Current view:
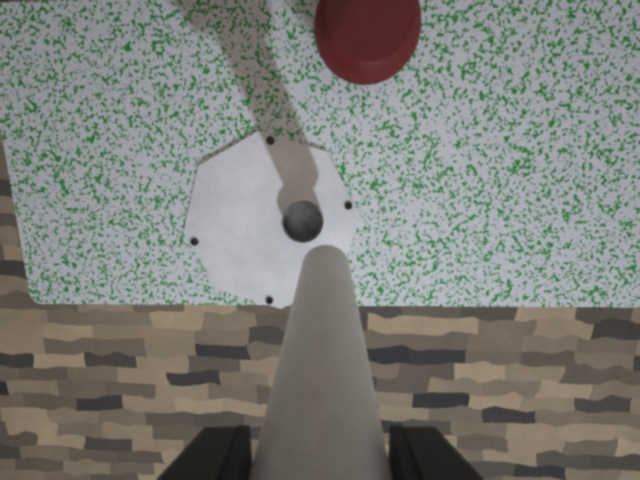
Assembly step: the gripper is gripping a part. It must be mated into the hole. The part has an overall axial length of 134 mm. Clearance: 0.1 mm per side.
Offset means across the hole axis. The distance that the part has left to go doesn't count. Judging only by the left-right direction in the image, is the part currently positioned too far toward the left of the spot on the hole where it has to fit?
No
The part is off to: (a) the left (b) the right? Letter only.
b
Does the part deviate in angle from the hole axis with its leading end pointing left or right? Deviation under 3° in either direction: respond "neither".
neither
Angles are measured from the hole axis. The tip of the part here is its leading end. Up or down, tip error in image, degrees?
Up 8°
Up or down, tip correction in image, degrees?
Down 8°
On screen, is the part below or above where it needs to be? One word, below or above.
below
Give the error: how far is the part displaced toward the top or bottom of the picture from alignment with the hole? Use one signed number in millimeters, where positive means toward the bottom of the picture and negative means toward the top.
+21 mm
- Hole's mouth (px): [302, 222]
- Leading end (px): [325, 267]
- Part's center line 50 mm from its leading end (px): [324, 315]
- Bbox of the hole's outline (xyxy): [283, 203, 321, 241]
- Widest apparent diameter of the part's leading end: 48 px
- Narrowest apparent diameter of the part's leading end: 44 px
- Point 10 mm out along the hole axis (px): [301, 223]
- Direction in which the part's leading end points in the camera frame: [0.03, -0.28, 0.96]
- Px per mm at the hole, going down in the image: 1.4
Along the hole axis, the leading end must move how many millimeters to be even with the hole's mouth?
Can't tell exactly from nearly end-on: probably 41 to 62 mm. A side view would help.
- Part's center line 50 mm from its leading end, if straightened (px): [324, 299]
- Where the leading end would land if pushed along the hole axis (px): [326, 251]
